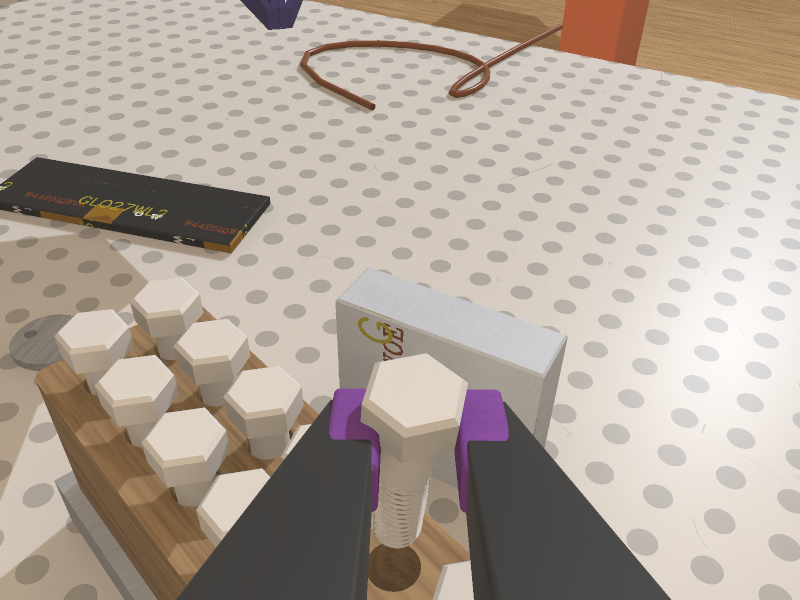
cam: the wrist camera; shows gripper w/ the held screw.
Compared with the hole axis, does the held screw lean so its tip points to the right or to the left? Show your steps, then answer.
Tip at (396, 526)
30 mm back along its center line: (413, 408)
If it were straight, that would be at (398, 394)
The difference has a component of 14.9 px to the right
At about 7.6 px/mm, that's 14.9 / 7.6 = 2.0 mm
Its top leans asin(2.0 / 30) = 4° that way, so its tip points to the left
=> left
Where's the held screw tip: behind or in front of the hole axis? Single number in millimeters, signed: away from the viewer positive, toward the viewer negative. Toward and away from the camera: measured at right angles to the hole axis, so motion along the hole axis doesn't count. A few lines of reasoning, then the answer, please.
Tip at (396, 526), hole at (393, 566)
Gap along the axis ≈ 12.2 mm
Pushed straight in, it lands at (395, 569)
Its miss has a component of 2.9 px toward the viewer
Scale that way ≈ 5.35 px/mm
Offset = 2.9 / 5.35 = 0.5 mm
=> -0.5
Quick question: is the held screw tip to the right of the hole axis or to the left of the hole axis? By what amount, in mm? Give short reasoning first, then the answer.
Tip at (396, 526), hole at (393, 566)
Gap along the axis ≈ 12.2 mm
Pushed straight in, it lands at (395, 569)
Its miss has a component of 2.2 px to the right
Scale that way ≈ 5.93 px/mm
Offset = 2.2 / 5.93 = 0.4 mm
=> right, 0.4 mm
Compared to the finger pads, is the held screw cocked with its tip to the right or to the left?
left
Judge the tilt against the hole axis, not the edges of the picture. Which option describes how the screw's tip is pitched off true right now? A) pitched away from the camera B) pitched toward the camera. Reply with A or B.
A
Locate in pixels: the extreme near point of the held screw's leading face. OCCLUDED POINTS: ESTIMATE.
(395, 549)
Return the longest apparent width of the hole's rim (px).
55 px
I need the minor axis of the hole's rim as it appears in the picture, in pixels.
50 px
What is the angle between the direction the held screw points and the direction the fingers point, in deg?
70°
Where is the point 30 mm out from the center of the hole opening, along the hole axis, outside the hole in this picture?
(395, 450)
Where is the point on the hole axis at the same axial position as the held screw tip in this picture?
(394, 523)
